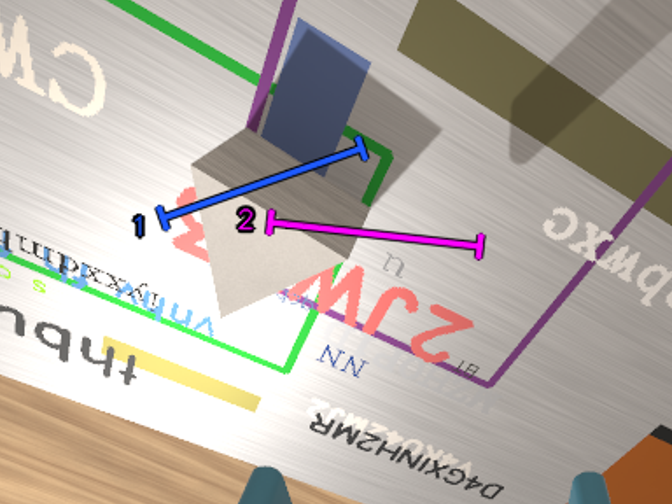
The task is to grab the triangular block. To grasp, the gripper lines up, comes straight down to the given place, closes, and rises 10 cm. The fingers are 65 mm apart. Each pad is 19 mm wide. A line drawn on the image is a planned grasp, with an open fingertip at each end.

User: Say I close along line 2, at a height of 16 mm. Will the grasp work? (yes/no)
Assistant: no
